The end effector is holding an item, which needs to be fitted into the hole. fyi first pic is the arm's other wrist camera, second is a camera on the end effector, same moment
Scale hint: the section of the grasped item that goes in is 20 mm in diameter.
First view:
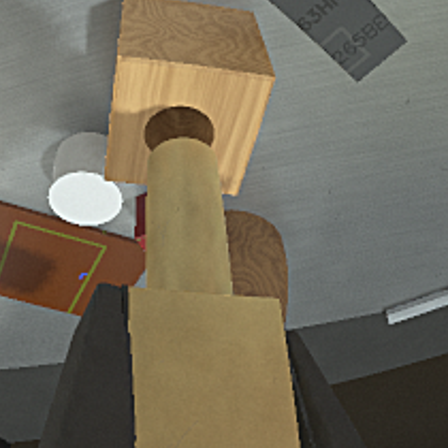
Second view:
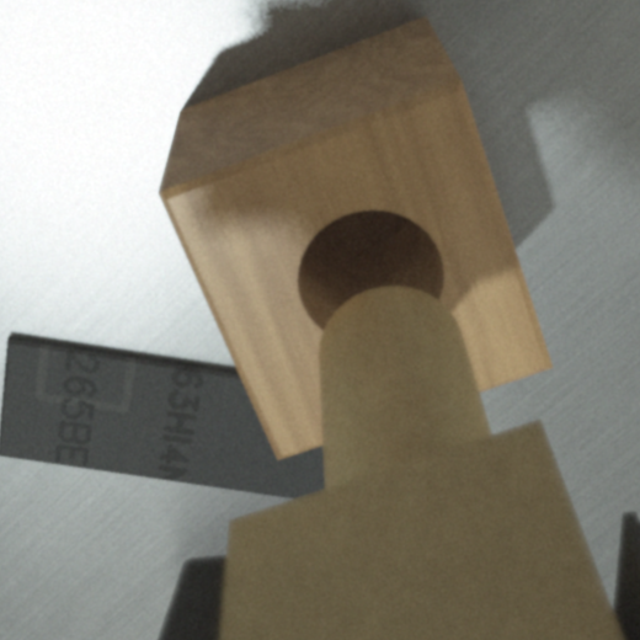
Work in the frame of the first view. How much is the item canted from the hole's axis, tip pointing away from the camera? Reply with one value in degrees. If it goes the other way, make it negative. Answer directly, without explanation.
-1
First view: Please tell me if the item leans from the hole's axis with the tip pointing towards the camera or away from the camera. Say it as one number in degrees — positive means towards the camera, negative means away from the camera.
1
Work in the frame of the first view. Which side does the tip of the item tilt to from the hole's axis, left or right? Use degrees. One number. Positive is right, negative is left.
0
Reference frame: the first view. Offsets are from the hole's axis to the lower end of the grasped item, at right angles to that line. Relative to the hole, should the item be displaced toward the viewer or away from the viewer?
Away from the viewer
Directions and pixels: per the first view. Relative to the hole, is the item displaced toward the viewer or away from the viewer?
Toward the viewer
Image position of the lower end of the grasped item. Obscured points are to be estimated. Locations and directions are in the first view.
(182, 161)
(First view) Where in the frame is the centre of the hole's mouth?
(179, 134)
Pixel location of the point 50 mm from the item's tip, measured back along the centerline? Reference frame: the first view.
(190, 308)
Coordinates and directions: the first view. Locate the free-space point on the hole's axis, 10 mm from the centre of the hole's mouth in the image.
(180, 155)
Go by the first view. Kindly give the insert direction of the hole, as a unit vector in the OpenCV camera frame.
[0.03, -0.74, 0.67]
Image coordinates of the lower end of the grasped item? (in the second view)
(390, 347)
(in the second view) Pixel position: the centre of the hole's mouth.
(370, 279)
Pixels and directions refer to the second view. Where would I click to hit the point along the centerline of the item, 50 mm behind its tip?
(425, 555)
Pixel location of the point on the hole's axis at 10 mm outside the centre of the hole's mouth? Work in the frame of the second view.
(375, 306)
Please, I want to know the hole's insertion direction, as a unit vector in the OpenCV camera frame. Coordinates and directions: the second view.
[-0.02, -0.45, 0.89]
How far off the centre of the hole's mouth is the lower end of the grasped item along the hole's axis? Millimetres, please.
16.9 mm
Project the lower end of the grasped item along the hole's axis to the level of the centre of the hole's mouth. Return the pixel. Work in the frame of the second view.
(381, 299)
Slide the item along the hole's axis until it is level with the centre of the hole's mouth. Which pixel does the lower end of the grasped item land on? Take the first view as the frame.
(179, 125)
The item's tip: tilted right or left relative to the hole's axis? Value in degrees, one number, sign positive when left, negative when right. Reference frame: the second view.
-1
